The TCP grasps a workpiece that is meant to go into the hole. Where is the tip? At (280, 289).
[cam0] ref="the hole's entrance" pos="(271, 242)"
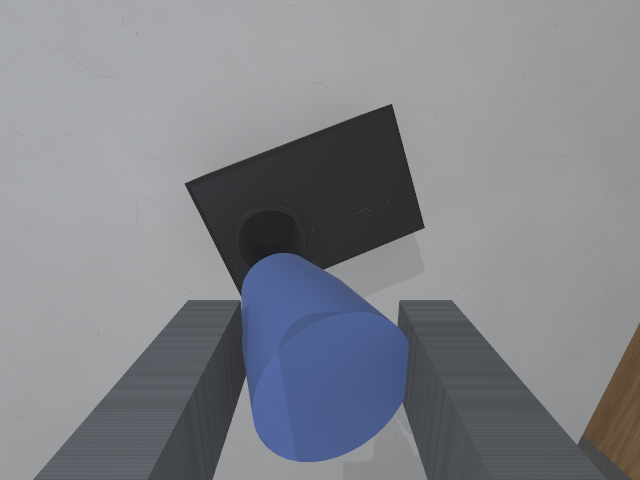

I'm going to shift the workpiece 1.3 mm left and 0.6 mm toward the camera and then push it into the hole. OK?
Not yet. Tilt the workpiece's tail end 10° left, pivoting on its tip. Then make that move, and slide it straight in.
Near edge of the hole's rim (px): (267, 210)
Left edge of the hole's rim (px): (237, 246)
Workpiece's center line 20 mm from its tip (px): (304, 330)
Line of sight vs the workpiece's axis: 28°
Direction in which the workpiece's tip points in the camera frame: [-0.35, -0.27, 0.90]
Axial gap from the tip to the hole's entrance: 41.7 mm
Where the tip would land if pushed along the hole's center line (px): (275, 243)
